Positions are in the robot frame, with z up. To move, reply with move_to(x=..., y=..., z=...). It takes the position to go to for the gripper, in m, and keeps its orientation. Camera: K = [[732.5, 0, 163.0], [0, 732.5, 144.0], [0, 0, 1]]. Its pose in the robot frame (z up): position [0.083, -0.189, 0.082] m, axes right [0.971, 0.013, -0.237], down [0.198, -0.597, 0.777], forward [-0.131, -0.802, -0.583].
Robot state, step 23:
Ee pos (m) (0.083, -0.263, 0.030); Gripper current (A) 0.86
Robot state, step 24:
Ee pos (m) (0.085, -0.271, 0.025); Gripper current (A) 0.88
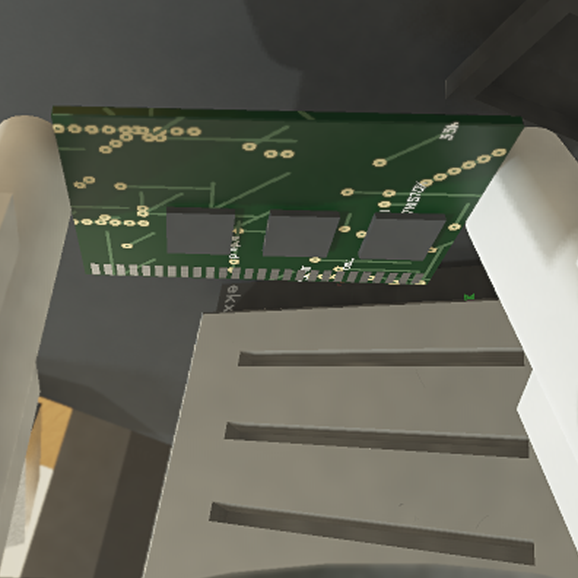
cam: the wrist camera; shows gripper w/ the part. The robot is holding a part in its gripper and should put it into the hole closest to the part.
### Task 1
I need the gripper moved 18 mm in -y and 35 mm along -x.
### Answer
move_to(x=0.050, y=-0.289, z=0.025)

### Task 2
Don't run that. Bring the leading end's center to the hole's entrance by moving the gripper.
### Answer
move_to(x=0.109, y=-0.302, z=0.021)

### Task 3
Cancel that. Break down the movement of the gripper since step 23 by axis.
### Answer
(0.002, -0.008, -0.005)

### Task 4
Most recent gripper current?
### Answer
0.88 A
